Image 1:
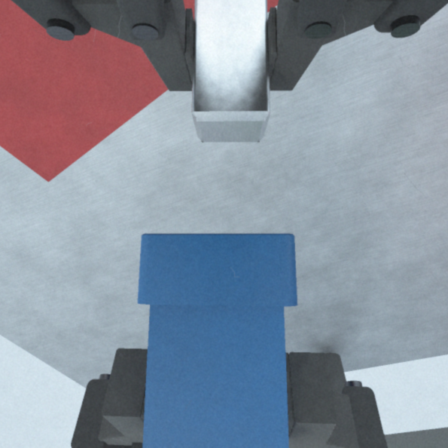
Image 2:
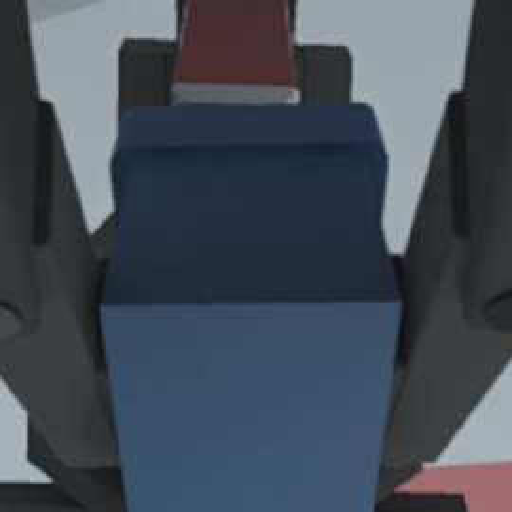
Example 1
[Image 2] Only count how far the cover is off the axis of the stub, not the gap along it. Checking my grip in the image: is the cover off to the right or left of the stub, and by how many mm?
Right, 2.0 mm

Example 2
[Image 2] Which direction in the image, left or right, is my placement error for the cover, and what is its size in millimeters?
Right, 2.0 mm

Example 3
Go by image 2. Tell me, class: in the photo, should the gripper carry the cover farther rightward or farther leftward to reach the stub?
It should carry it farther leftward.

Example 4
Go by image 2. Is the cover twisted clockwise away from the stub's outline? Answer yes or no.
No

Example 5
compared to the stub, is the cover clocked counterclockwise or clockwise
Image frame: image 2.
counterclockwise

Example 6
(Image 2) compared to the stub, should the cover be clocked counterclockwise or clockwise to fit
clockwise
